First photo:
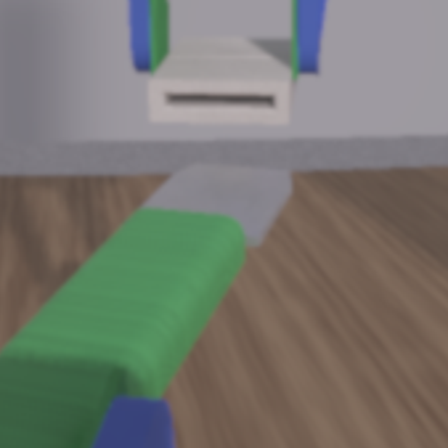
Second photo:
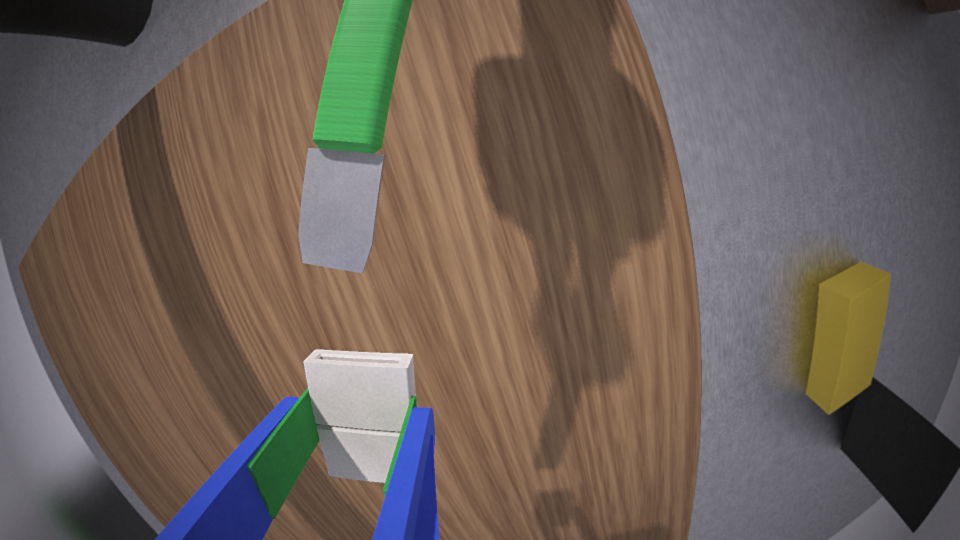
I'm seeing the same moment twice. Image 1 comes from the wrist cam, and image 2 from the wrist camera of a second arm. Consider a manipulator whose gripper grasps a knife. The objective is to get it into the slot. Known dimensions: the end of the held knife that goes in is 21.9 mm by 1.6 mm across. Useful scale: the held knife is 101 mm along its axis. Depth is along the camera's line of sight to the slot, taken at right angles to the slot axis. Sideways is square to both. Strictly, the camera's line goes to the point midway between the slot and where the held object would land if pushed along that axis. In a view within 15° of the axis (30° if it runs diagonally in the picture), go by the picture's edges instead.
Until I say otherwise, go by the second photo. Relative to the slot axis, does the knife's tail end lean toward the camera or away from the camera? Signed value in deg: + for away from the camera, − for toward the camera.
-3.9

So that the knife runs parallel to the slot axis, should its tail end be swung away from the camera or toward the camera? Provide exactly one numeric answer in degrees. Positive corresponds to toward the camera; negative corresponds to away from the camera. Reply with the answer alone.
-3.9

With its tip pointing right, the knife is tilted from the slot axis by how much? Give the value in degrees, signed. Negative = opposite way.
-8.3

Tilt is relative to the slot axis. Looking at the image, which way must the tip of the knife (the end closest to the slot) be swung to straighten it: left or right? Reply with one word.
right

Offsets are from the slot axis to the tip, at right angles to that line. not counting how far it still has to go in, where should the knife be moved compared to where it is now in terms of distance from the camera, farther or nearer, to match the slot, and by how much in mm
nearer, 8.2 mm

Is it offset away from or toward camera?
Away
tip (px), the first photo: (242, 169)
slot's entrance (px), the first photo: (218, 102)
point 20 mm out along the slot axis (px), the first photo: (205, 131)
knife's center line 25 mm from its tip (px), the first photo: (203, 219)
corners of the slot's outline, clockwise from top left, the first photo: (163, 94), (273, 96), (273, 109), (164, 107)
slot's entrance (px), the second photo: (357, 358)
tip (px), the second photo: (332, 267)
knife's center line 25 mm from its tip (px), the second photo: (342, 175)
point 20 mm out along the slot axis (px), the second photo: (350, 286)
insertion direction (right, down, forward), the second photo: [0.00, 0.98, 0.18]
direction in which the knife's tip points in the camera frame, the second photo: [-0.16, 0.97, 0.19]
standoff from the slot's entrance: 23.8 mm
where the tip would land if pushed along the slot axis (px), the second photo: (340, 349)
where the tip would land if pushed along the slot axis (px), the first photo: (254, 129)
